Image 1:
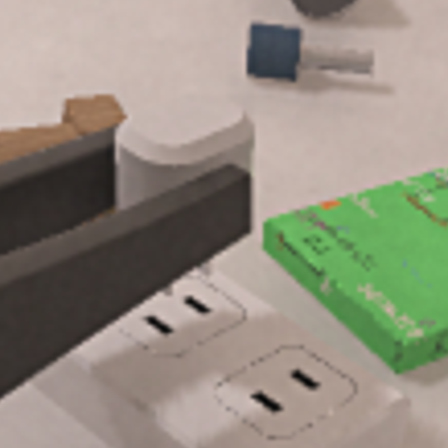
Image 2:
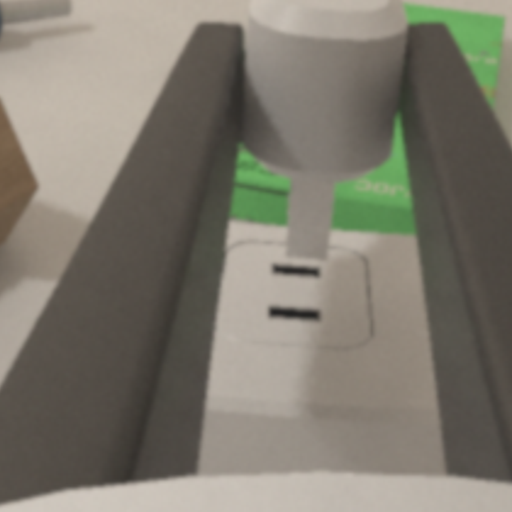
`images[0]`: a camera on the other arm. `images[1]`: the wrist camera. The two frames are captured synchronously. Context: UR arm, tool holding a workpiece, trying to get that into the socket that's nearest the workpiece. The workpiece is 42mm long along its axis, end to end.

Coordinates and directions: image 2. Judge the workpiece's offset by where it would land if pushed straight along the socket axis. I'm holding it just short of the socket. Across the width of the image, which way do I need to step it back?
To the left.
